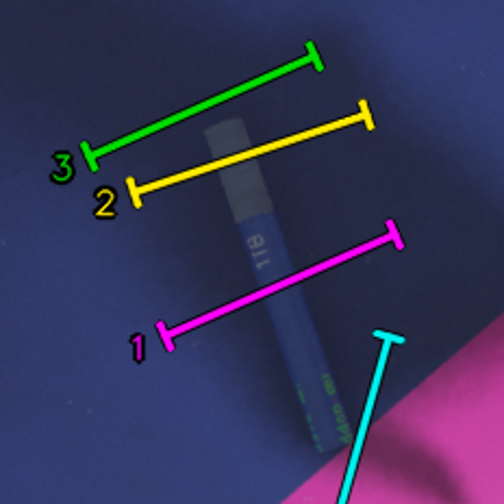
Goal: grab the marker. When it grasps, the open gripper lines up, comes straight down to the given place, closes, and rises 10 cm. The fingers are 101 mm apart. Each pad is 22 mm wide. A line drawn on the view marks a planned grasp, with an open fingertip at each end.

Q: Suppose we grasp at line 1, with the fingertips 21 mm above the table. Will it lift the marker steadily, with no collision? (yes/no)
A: no
